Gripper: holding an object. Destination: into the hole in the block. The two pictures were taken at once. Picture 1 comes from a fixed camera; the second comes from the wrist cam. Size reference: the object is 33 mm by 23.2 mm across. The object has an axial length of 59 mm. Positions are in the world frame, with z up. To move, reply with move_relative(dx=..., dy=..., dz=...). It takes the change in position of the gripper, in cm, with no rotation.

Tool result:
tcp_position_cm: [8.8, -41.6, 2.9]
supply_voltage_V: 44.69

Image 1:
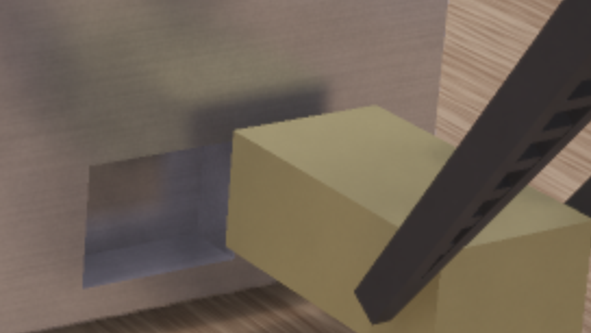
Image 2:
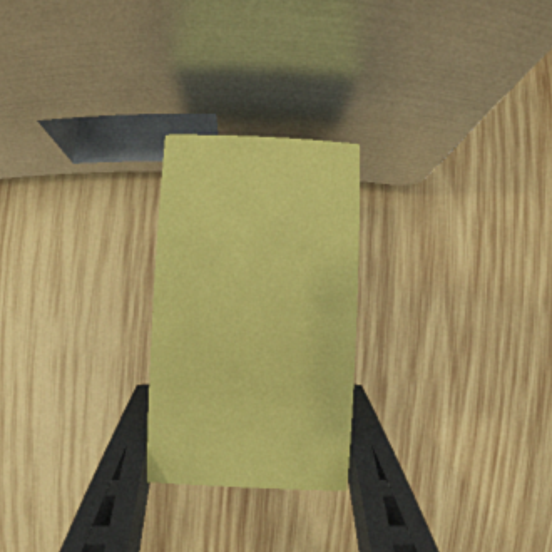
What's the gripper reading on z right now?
2.9 cm
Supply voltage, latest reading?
44.69 V
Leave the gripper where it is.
move_relative(dx=0.0, dy=0.0, dz=0.0)
